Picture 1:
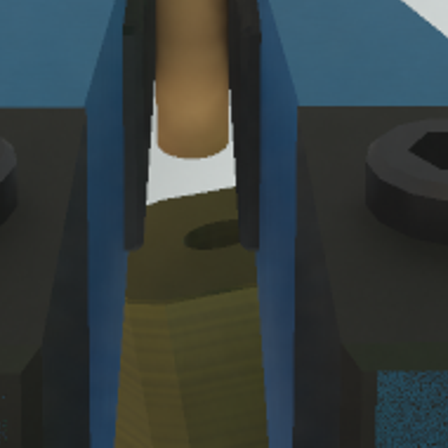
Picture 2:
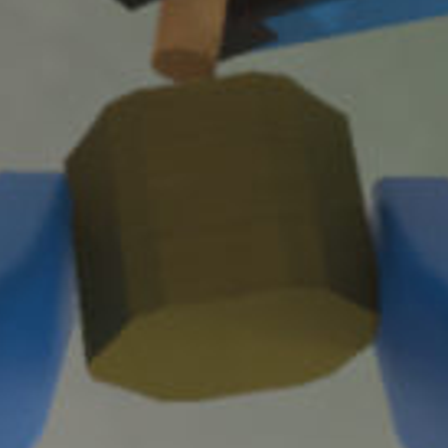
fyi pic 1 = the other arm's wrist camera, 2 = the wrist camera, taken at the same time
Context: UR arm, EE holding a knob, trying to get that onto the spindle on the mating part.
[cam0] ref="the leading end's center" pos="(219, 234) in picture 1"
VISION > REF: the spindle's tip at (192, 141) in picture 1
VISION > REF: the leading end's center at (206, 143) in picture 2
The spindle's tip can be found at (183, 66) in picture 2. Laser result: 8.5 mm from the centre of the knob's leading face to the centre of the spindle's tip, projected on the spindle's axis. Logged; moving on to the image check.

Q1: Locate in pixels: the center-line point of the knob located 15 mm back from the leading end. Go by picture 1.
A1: (247, 387)

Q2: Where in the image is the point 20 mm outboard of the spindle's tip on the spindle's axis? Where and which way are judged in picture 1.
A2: (193, 326)

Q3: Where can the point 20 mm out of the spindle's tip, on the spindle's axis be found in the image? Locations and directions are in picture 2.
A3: (156, 240)

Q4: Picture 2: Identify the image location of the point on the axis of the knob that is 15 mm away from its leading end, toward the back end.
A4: (227, 280)

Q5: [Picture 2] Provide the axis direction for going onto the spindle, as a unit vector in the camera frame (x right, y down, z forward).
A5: [0.13, -0.88, 0.46]

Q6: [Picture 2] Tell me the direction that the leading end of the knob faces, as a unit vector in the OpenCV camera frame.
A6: [-0.12, -0.88, 0.45]

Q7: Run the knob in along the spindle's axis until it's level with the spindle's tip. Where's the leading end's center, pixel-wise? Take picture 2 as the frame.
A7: (216, 72)

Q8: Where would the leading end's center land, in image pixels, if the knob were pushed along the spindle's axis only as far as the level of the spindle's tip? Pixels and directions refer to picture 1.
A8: (219, 153)

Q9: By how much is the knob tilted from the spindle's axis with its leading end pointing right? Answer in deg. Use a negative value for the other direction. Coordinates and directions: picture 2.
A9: -15

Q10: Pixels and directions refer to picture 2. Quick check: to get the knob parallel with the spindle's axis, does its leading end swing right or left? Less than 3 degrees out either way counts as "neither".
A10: right

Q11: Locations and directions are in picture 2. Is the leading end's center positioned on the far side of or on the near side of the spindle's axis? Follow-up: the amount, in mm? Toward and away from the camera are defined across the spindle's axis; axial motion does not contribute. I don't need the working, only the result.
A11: 0 mm

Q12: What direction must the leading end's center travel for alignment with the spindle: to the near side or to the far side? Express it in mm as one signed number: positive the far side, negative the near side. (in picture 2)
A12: 0

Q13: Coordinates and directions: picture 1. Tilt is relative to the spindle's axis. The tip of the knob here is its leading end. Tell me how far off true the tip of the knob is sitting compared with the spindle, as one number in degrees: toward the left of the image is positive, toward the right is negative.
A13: 10°

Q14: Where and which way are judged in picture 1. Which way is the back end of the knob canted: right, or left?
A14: It's canted right.
